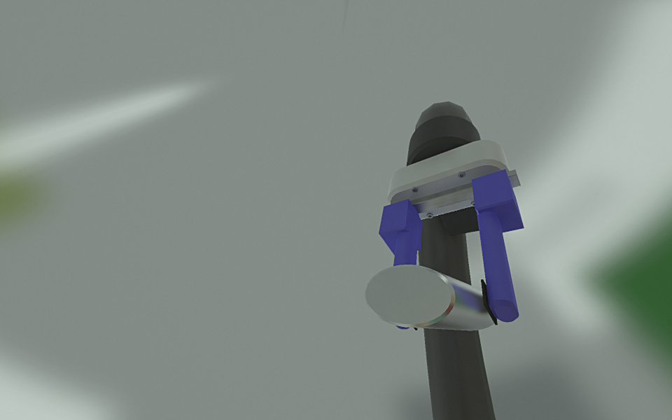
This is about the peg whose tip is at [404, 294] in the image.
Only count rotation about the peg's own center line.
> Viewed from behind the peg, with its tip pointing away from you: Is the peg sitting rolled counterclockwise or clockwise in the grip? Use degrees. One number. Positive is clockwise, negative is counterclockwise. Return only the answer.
-9
